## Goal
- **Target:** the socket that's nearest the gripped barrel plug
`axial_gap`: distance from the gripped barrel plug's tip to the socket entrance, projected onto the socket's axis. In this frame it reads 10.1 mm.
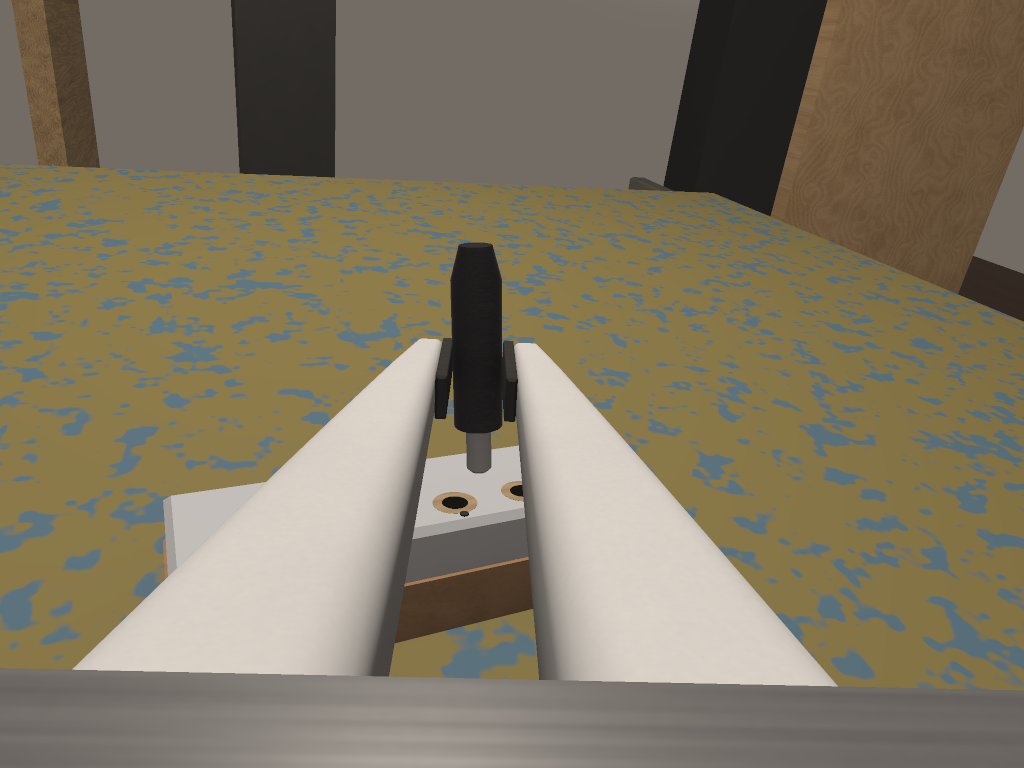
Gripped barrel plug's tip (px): (479, 469)
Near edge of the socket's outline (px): (454, 509)
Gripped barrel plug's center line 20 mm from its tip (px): (477, 385)
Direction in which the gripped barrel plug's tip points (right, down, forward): [0.00, 0.94, 0.33]
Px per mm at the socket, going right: 4.3
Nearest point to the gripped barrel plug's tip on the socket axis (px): (456, 463)
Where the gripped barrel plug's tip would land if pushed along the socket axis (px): (477, 510)
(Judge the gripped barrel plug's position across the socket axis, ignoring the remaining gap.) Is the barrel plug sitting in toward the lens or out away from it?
in
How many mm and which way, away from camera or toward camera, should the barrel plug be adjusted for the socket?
3.2 mm away from the camera.
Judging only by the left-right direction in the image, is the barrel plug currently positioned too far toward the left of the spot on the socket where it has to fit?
No
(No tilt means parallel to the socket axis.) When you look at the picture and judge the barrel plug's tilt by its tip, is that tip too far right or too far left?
The tip is too far right.
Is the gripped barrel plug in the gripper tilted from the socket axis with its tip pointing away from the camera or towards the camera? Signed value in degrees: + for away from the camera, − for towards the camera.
0
